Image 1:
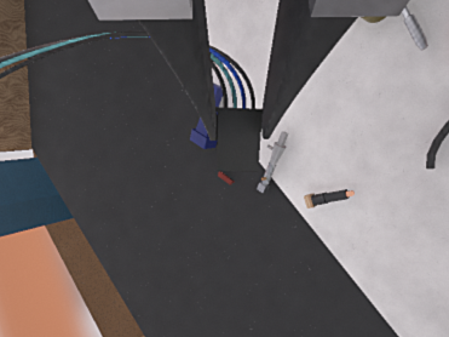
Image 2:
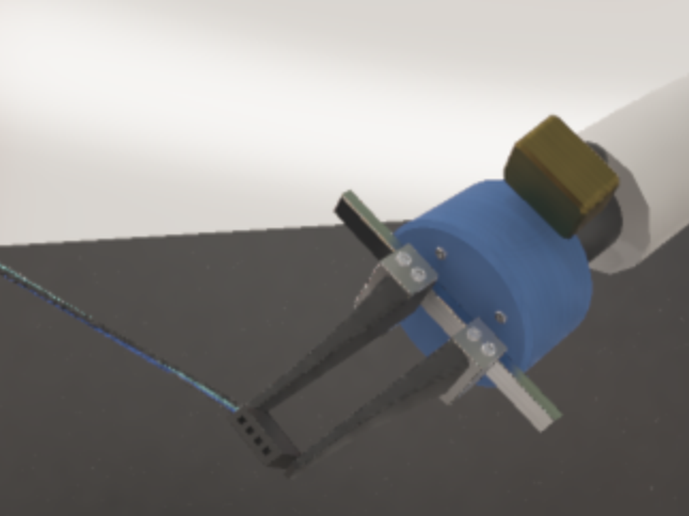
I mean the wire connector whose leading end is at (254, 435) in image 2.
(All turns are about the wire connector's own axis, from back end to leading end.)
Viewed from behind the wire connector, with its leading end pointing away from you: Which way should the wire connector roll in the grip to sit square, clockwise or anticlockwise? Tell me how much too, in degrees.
Clockwise, 5°

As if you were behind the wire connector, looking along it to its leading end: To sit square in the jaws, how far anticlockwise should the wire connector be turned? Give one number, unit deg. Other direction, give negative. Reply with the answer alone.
-5
